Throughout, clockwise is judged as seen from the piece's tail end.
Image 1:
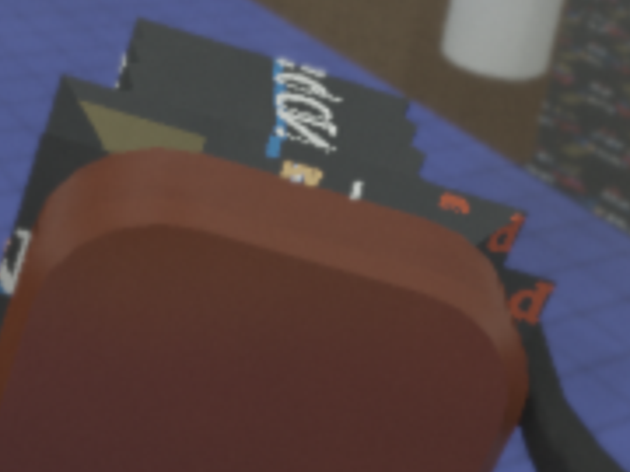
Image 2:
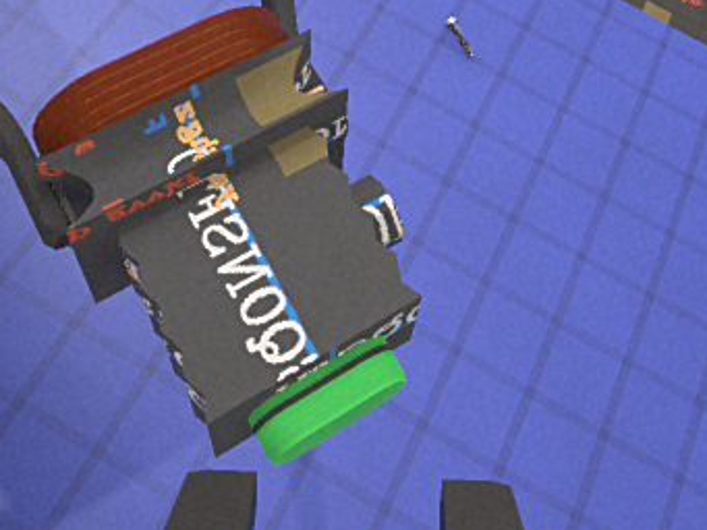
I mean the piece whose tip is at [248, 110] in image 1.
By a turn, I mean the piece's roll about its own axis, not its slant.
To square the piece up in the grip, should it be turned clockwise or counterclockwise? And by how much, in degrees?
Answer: 18 degrees counterclockwise
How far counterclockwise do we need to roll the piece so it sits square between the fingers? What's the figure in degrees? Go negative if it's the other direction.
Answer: +18
